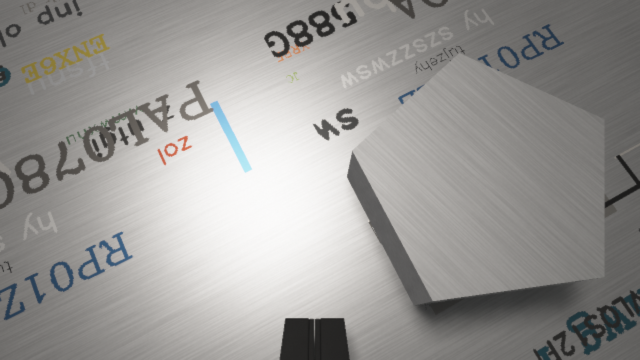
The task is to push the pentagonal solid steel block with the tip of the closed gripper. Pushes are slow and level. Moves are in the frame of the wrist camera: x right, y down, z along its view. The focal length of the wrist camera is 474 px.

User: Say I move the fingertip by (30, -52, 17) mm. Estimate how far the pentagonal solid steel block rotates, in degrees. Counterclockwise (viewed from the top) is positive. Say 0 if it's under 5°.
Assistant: -23

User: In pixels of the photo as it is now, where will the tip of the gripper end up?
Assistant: (416, 143)

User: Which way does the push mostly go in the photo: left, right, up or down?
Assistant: up

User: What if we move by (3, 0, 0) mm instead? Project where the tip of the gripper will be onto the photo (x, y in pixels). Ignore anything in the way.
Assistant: (325, 335)
